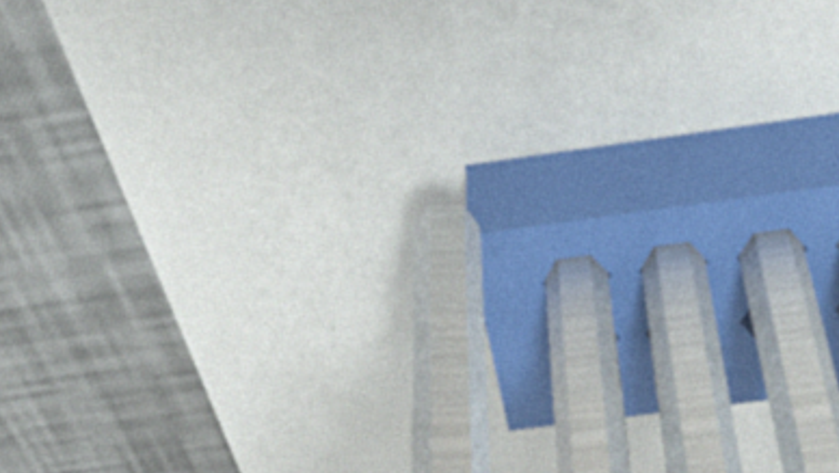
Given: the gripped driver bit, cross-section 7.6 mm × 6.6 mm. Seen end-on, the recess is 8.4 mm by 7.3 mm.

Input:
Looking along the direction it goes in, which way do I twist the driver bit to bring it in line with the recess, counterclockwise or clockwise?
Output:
Twist it 10° counterclockwise.
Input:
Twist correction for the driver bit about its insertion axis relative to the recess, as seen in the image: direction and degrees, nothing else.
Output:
counterclockwise 10°
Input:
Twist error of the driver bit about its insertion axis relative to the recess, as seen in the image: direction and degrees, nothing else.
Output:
clockwise 10°
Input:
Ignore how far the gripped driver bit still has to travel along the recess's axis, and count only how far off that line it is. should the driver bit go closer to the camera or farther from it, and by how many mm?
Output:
farther from the camera, 23.1 mm
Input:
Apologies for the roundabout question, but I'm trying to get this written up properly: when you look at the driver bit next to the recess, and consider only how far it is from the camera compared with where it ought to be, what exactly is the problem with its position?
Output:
It's too close to the camera
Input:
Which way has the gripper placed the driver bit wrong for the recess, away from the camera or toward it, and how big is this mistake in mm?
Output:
Toward the camera, 23.1 mm.
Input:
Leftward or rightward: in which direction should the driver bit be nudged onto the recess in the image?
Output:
Rightward
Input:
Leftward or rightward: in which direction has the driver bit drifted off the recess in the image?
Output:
Leftward
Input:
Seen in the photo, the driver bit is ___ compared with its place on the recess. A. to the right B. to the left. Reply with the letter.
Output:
B
